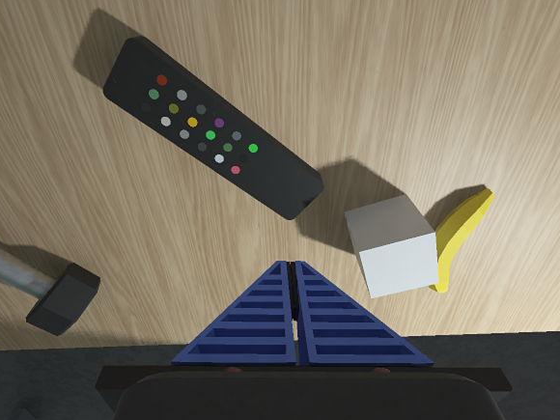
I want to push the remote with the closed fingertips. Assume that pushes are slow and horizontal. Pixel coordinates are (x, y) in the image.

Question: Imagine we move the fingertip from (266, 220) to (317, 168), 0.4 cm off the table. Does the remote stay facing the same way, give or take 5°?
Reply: No.
